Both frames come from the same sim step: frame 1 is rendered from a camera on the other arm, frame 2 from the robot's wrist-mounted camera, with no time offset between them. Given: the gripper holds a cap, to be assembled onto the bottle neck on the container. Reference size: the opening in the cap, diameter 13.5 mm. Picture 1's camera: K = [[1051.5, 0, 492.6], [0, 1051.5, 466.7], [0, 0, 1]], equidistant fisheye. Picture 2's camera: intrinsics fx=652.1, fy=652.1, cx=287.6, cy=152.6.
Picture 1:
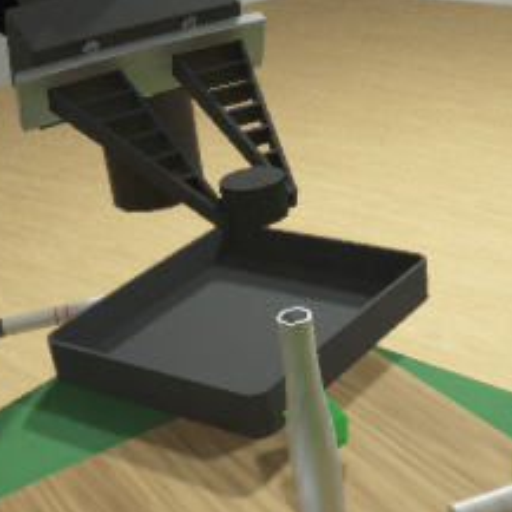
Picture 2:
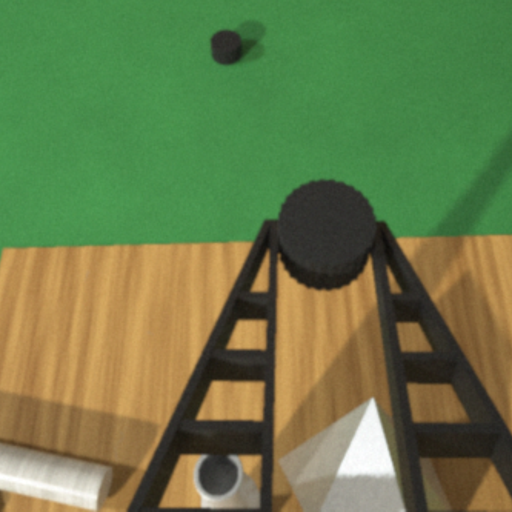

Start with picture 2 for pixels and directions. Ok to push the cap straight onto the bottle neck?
Not yet. Shift the cap 22.7 mm left and 32.4 mm down in the image. Then guide it straight on.
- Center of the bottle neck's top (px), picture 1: (294, 316)
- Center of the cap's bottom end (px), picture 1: (256, 215)
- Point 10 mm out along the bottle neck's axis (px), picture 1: (290, 289)
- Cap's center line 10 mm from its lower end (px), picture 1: (252, 182)
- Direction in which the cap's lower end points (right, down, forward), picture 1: [0.02, 0.80, 0.59]
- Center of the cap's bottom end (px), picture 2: (323, 248)
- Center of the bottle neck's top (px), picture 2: (218, 473)
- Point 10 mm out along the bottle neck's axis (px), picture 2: (215, 465)
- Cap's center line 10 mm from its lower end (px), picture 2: (326, 223)
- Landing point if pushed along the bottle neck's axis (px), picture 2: (312, 338)
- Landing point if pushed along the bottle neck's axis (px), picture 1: (280, 378)
